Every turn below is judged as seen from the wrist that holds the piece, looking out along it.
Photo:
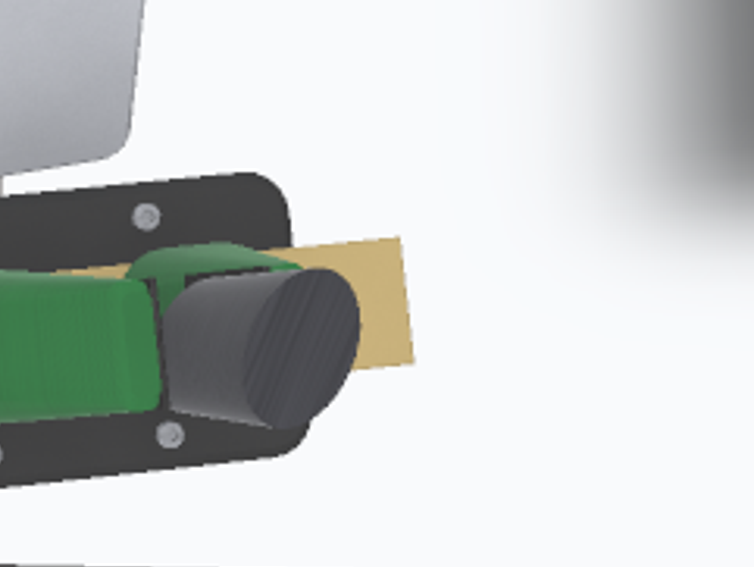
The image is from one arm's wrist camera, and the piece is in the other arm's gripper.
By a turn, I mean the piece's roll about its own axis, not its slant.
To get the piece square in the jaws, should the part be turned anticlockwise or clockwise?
Clockwise
